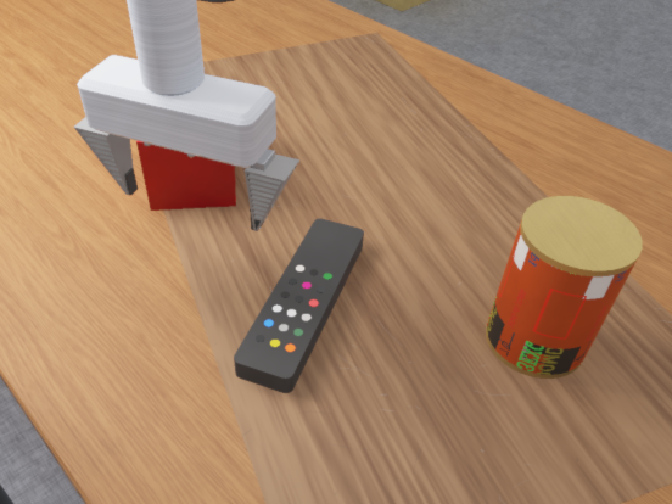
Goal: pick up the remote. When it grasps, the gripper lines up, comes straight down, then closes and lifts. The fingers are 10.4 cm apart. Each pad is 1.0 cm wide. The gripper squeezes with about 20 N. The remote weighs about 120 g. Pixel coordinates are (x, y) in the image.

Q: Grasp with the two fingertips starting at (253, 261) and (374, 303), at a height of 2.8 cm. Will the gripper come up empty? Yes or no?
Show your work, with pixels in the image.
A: Way in: clear.
Between the pads: nothing. They close 1.0 cm short of it.
Answer: Yes
